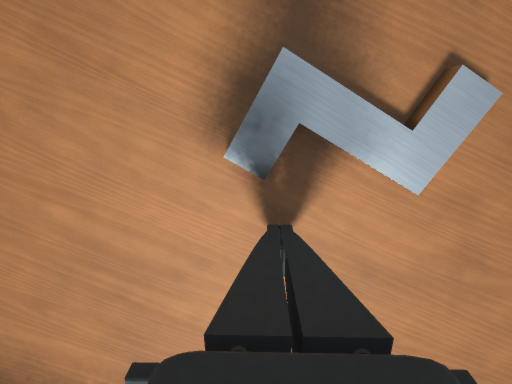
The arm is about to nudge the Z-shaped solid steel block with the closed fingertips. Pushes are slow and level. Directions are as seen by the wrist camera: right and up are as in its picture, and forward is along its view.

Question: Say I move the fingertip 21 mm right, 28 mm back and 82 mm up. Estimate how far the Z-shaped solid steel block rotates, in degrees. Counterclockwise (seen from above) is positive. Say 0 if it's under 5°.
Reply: -23

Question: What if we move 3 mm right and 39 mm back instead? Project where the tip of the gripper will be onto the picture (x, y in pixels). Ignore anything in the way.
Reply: (290, 249)

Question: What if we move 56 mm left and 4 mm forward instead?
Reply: (195, 235)
